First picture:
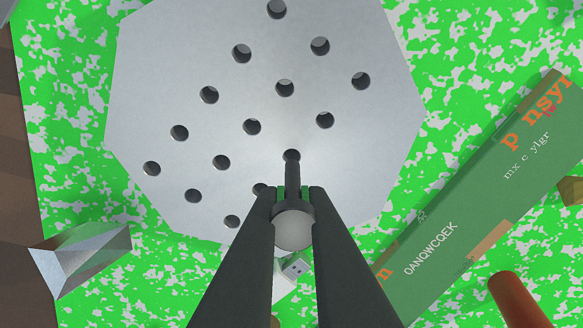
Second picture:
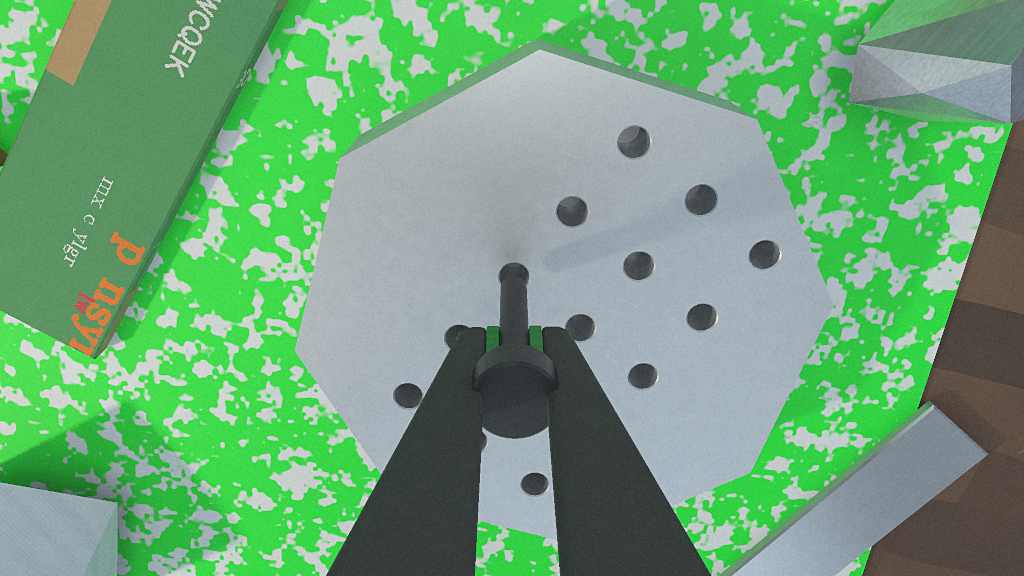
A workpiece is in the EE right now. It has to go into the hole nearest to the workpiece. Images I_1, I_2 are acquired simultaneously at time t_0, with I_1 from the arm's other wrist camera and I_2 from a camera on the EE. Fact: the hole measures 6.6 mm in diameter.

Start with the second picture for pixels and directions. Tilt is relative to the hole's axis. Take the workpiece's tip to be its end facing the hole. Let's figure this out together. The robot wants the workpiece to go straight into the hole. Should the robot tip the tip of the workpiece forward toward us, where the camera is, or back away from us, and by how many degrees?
Back away from us, 2.2 degrees.
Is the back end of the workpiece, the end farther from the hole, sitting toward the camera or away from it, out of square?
Away from it
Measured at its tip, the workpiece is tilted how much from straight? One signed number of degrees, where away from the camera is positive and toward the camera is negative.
-2.2°
